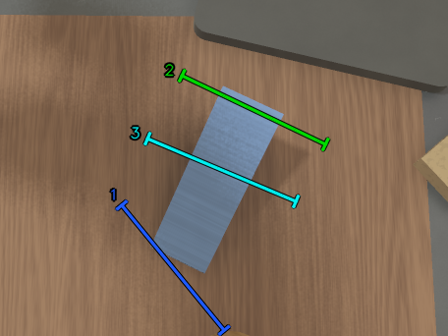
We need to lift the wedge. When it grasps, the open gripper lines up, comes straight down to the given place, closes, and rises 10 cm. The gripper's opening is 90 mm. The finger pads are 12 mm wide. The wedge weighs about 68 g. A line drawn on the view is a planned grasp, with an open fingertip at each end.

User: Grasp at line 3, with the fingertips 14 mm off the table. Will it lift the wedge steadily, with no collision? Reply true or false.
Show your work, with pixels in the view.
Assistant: Open fingertips: [147, 138] and [295, 201]
Way in: clear.
The fingers overlap it by 23 mm from their tips.
Width at the pads: 34 mm
Once gripped, the pads press on it head-on.
Weight: about 68 g
Center of mass: [222, 168], 0 mm horizontally from the middle of where it's gripped
The pads can hold that.
Answer: true
